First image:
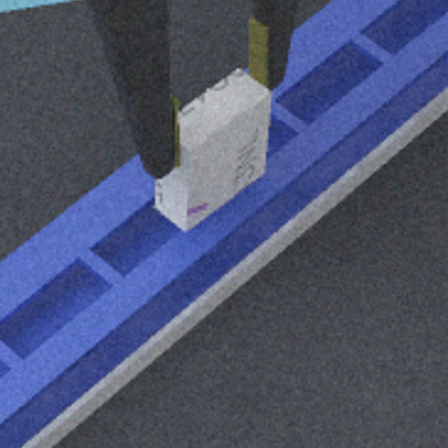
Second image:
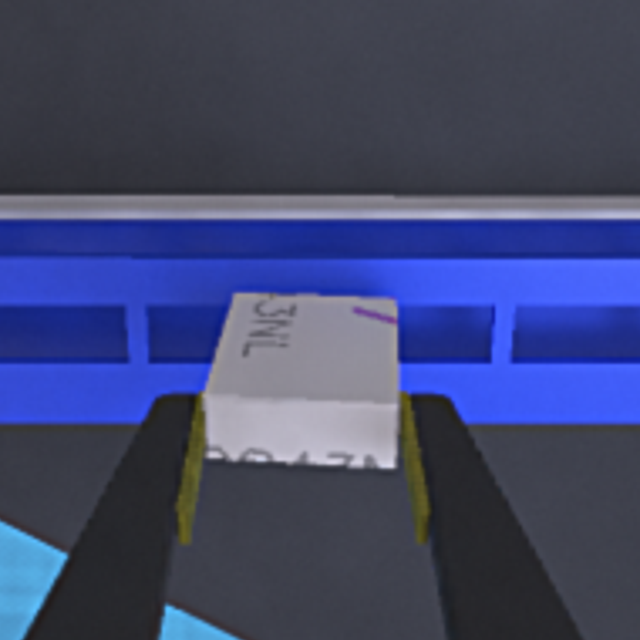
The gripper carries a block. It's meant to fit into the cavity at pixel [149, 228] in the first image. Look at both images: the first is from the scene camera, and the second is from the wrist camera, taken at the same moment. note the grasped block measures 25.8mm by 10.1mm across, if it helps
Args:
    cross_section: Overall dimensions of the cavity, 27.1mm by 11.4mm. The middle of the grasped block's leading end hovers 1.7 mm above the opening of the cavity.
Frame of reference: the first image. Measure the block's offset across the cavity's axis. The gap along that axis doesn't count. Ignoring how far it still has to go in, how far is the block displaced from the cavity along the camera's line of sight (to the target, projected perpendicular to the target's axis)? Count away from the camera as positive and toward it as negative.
+8 mm

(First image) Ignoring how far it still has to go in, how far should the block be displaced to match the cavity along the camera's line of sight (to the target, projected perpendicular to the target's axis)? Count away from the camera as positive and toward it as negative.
-8 mm

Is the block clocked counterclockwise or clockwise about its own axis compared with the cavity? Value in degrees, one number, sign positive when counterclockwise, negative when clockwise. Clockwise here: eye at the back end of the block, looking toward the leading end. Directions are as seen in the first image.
0

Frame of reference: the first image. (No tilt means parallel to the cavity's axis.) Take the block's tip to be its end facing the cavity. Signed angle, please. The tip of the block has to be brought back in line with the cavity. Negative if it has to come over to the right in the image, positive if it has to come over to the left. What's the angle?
-4°

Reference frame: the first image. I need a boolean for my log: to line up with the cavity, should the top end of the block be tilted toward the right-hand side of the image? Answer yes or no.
no

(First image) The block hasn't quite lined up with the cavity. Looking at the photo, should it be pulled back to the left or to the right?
It should be pulled back to the left.

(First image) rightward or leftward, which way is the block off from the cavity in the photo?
rightward
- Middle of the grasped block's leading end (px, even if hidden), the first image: x=209, y=191
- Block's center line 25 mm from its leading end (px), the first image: x=214, y=118
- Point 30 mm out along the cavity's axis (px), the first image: x=144, y=147
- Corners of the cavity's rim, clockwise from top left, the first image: x=88, y=248, x=174, y=180, x=209, y=207, x=123, y=277
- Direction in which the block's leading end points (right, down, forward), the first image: [-0.06, 0.68, 0.73]
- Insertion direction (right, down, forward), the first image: [0.00, 0.63, 0.77]
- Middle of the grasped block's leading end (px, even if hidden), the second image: x=315, y=321
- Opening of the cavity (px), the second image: x=411, y=334
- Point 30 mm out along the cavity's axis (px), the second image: x=438, y=454
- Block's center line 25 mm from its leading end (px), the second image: x=302, y=417
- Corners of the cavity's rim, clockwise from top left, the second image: x=330, y=304, x=495, y=304, x=490, y=364, x=329, y=364
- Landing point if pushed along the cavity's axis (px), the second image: x=315, y=316
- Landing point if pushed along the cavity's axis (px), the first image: x=210, y=196

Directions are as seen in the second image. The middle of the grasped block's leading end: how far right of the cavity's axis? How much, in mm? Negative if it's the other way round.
-15

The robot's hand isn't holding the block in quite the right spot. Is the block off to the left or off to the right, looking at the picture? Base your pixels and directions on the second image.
It's off to the left.

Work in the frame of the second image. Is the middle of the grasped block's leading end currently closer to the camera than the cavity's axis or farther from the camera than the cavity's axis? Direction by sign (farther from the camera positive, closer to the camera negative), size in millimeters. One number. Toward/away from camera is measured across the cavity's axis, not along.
-6

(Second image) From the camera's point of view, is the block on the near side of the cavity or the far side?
The near side.
